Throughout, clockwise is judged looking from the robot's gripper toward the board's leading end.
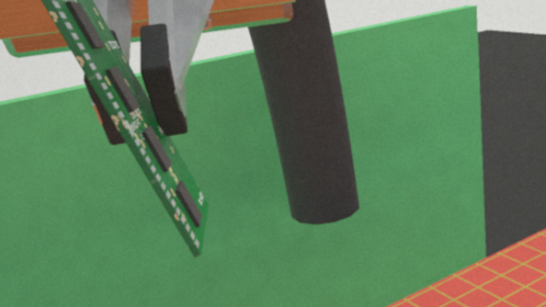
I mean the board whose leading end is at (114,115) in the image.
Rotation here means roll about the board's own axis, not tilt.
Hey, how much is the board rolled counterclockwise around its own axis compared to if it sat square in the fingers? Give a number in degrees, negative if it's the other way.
-16

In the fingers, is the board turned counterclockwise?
no
